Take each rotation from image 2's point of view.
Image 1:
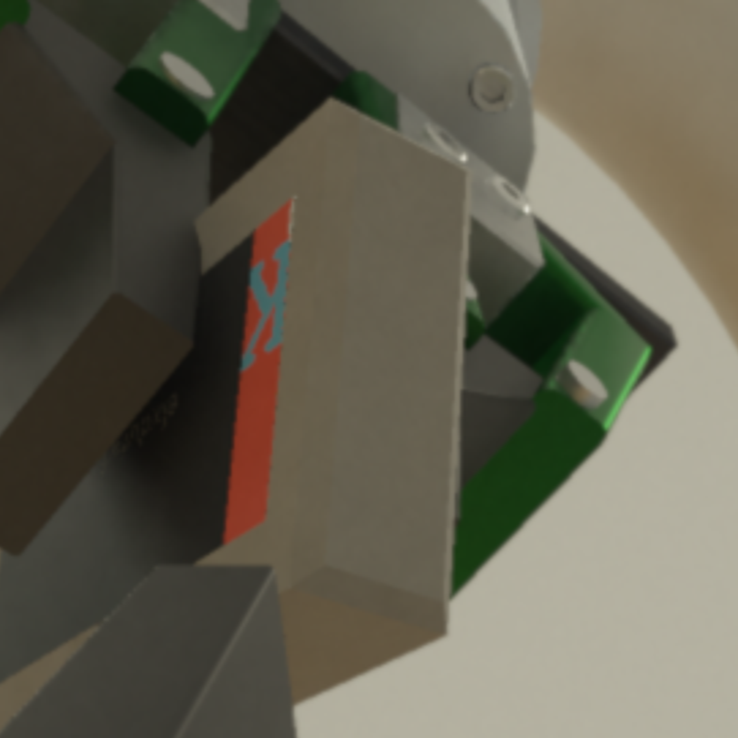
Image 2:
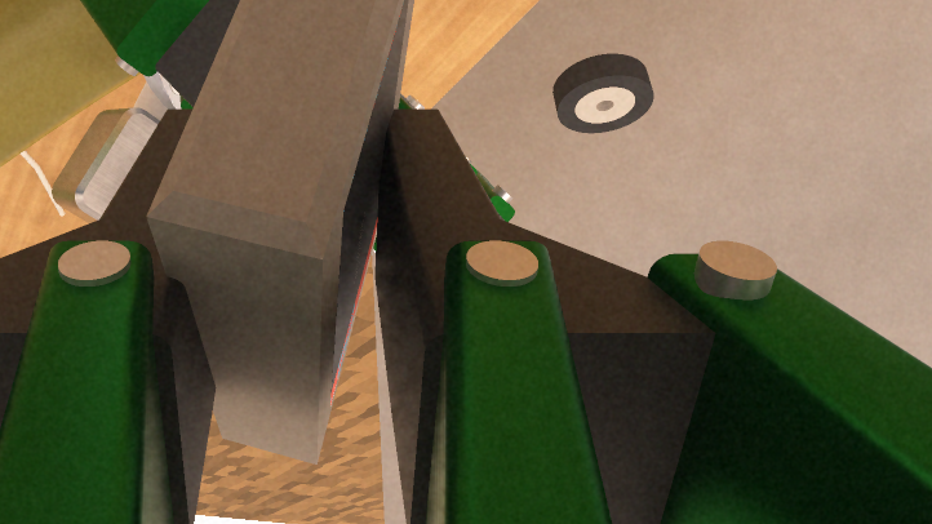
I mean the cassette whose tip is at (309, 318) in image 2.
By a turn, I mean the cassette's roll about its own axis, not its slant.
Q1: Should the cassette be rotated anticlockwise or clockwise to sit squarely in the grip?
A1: anticlockwise

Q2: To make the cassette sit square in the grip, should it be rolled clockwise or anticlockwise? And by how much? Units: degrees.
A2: anticlockwise, 15.2°
